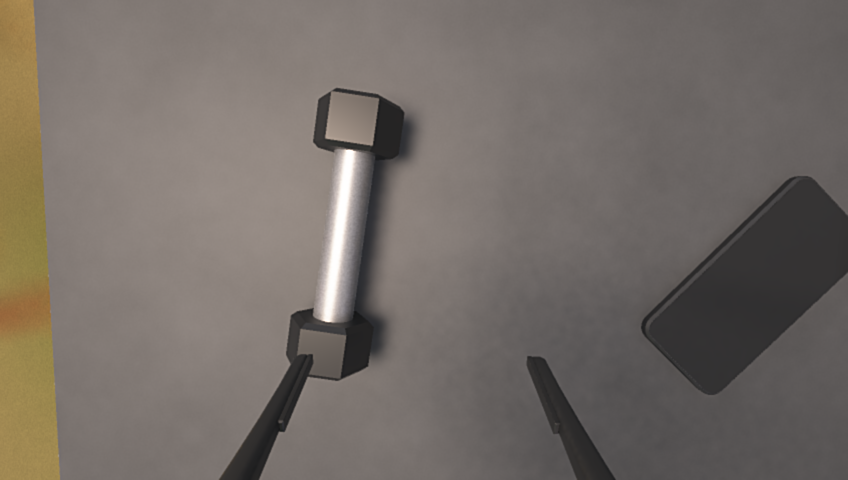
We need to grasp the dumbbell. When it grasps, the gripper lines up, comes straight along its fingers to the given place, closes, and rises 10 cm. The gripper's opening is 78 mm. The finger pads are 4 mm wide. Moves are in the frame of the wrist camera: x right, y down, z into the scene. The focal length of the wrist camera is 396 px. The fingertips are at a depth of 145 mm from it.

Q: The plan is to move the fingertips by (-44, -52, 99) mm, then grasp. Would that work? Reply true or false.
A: true

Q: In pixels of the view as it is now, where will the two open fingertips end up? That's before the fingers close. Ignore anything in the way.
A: (287, 224) and (413, 226)

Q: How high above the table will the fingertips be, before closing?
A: 18 mm

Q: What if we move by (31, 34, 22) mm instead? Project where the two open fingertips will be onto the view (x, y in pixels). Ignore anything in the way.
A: (401, 423) and (586, 425)

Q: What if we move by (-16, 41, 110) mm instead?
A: (336, 371) and (457, 372)

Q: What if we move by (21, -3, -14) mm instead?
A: (365, 361) and (601, 363)

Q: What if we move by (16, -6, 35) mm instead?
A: (370, 322) and (541, 323)

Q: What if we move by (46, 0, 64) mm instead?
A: (434, 321) and (582, 323)

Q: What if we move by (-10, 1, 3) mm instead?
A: (289, 359) and (499, 361)

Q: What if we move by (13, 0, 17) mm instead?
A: (357, 345) and (548, 347)

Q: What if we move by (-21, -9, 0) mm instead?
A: (256, 334) and (470, 336)
